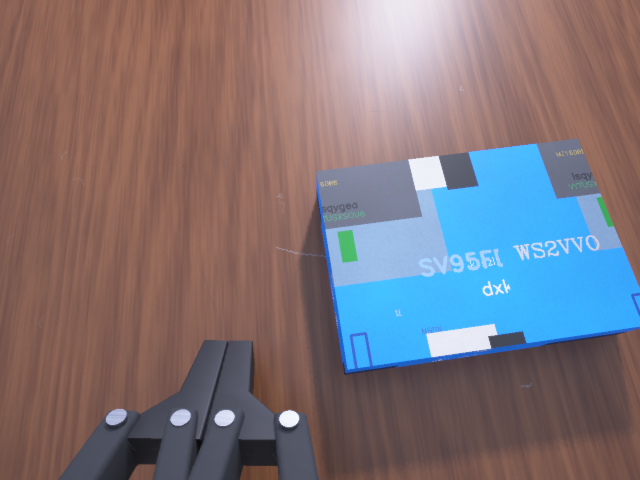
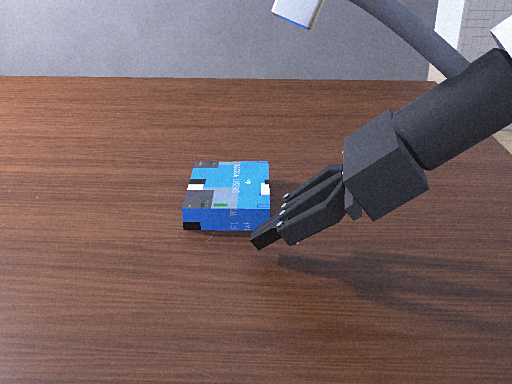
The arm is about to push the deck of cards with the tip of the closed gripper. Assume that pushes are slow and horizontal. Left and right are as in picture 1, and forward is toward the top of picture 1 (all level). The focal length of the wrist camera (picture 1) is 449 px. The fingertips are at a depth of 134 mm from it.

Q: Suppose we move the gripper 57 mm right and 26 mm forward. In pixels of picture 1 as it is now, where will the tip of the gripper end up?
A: [414, 269]

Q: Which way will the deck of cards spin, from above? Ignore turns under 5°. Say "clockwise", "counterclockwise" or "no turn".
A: no turn

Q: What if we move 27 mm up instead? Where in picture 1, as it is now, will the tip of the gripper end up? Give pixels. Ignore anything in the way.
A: [208, 338]

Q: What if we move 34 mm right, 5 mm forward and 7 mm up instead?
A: [345, 332]
